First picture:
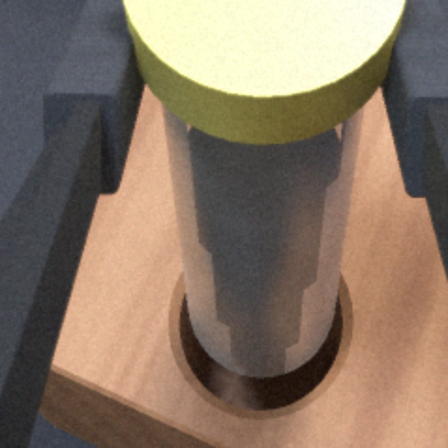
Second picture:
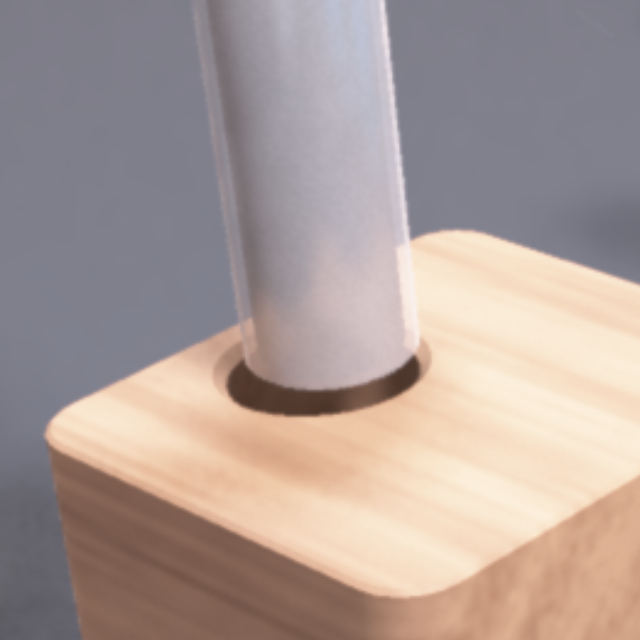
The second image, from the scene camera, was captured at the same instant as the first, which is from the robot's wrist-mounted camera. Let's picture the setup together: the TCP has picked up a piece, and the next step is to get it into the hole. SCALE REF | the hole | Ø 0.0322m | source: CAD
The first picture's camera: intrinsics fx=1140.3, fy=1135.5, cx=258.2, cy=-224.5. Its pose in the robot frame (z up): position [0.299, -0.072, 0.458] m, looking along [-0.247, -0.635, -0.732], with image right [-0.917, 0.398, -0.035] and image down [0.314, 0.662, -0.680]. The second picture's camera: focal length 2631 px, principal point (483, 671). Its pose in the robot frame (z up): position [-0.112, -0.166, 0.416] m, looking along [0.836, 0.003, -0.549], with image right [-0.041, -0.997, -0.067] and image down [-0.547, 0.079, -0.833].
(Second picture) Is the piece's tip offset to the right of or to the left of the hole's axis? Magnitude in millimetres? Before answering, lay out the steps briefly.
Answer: Lower end at (332, 351), hole at (322, 364)
Gap along the axis ≈ 2.9 mm
Pushed straight in, it lands at (334, 367)
Its miss has a component of 11.8 px to the right
Scale that way ≈ 6.11 px/mm
Offset = 11.8 / 6.11 = 1.9 mm
Answer: 1.9 mm right
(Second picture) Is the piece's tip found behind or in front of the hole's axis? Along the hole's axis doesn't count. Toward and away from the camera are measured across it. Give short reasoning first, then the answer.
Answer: The second picture: lower end at (332, 351), hole at (322, 364)
The first picture: lower end at (261, 299), hole at (260, 316)
Let g be the gap along the axis, d the offset away from the second picture's camera, and s the offset to the right in the second picture
s ≈ 1.9 mm
In the second picture it looks 2.0 mm out along the axis: 0.9 g + 0.44 d = 2.0
In the first picture it looks 0.5 mm across the axis (right is positive): -0.94 d - 0.35 s = 0.5
Solving: g = 2.8 mm, d = -1.2 mm
Answer: In front
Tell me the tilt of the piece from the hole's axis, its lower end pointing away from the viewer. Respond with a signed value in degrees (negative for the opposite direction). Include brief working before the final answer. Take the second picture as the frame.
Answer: If it were straight, the piece would be seen about 64° from end-on
It's seen about 62° from end-on
Its top leans 64 - 62 = 2° toward the viewer, so its lower end points away from the viewer
Answer: 2
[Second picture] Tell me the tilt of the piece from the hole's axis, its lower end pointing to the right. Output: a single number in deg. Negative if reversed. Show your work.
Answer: Lower end at (332, 351)
50 mm back along its center line: (295, 60)
If it were straight, that would be at (300, 56)
The difference has a component of 4.9 px to the left
At about 6.57 px/mm, that's 4.9 / 6.57 = 0.7 mm
Its top leans asin(0.7 / 50) = 1° that way, so its lower end points to the right
Answer: 1
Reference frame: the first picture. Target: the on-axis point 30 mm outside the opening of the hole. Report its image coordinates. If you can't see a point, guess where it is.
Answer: (254, 260)
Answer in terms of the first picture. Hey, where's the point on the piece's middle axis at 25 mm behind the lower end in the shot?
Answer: (261, 251)
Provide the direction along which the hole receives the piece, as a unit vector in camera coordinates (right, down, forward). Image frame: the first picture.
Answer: [0.04, 0.68, 0.73]
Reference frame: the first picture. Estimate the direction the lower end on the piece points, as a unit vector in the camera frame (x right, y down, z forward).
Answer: [0.00, 0.68, 0.73]
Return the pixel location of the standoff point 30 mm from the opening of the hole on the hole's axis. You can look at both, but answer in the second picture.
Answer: (303, 194)
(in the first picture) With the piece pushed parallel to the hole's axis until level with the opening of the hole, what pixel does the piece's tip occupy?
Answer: (261, 304)
